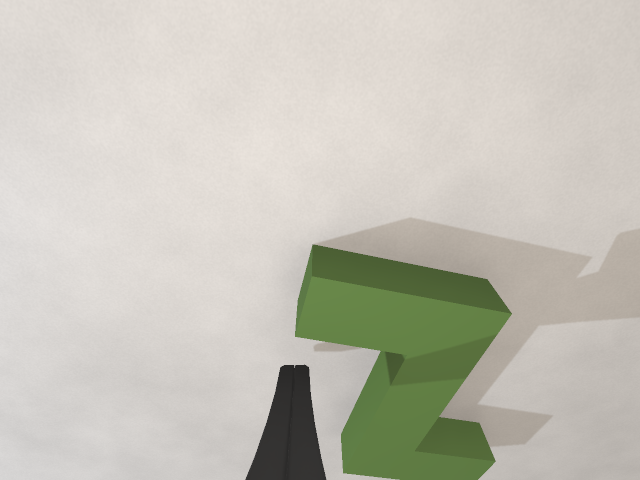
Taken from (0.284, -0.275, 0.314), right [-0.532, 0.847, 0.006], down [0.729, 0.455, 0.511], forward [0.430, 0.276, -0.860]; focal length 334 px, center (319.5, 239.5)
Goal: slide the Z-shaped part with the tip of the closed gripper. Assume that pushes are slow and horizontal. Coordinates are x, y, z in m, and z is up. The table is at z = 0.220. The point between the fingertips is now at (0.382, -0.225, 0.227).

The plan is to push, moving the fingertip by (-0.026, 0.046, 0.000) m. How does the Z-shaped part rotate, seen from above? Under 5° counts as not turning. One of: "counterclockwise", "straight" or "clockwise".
clockwise

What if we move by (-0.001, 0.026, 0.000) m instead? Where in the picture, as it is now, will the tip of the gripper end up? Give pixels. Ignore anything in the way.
(352, 388)

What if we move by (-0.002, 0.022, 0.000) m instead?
(344, 384)
